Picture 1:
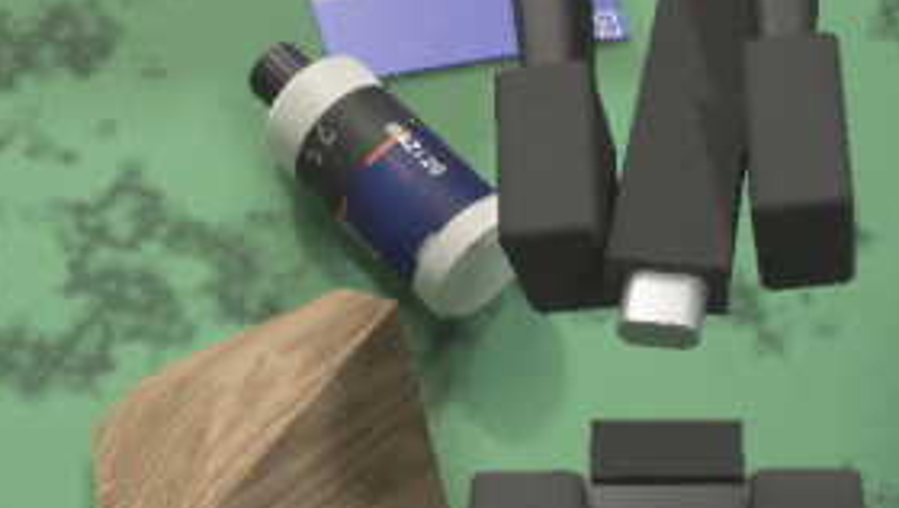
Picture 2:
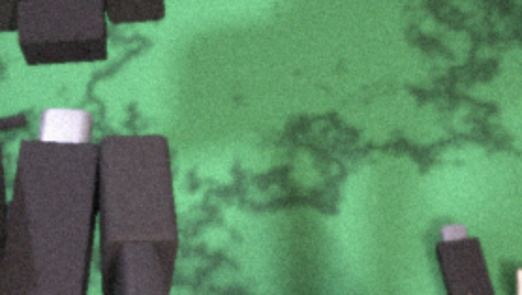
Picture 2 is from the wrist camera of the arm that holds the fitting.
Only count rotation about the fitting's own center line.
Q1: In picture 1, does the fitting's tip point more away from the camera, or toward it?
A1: Toward
